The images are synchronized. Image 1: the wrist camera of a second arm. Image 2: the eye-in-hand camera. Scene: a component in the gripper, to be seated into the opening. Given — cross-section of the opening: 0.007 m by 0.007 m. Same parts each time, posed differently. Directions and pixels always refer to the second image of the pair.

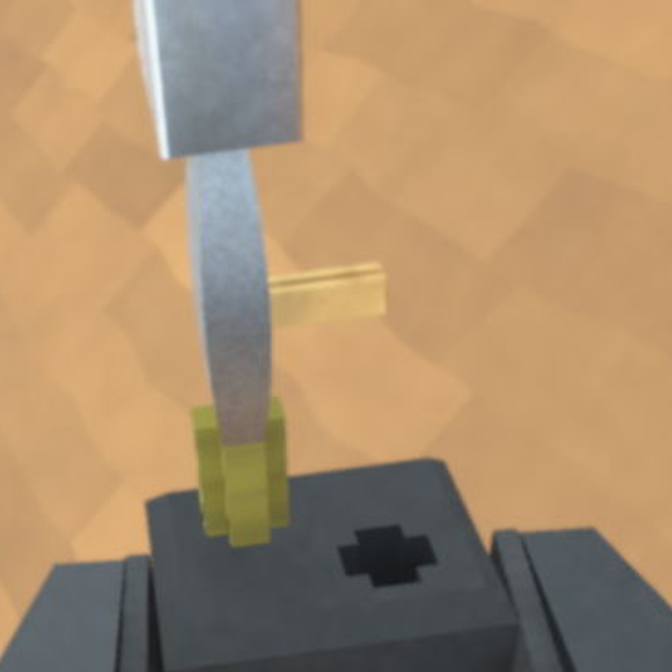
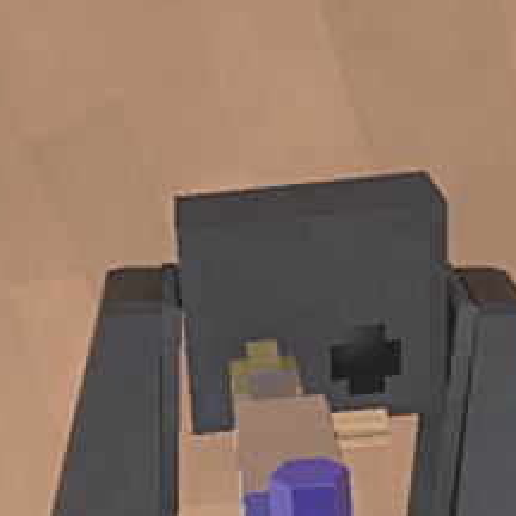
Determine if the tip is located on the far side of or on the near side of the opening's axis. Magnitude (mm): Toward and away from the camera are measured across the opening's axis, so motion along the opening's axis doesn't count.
Near side, 3.6 mm

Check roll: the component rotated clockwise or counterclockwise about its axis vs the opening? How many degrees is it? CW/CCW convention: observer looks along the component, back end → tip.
0°
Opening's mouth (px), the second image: [365, 360]
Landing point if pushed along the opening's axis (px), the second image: [260, 357]

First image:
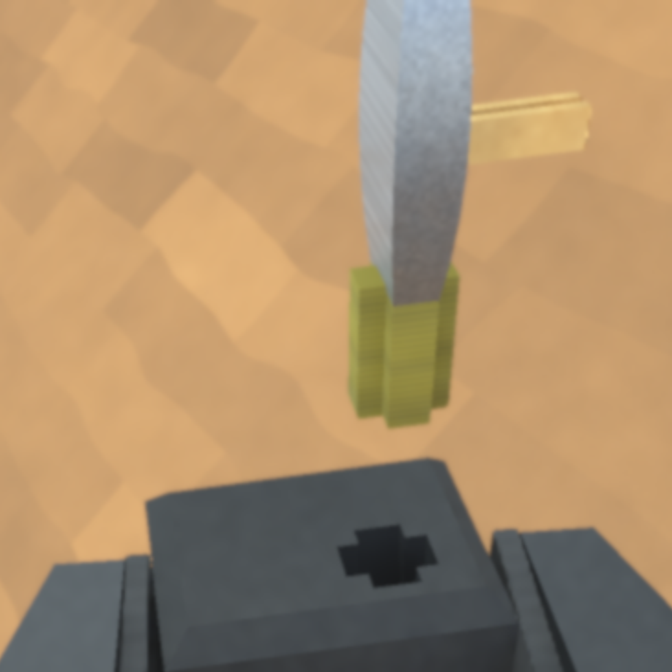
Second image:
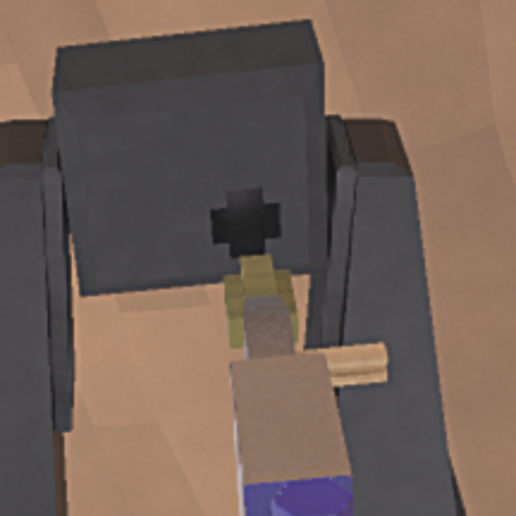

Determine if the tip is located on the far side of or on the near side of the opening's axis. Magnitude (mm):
Far side, 0.4 mm

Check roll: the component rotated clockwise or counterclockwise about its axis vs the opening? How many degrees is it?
0°
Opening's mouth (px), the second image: [246, 223]
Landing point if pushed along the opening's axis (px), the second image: [248, 227]
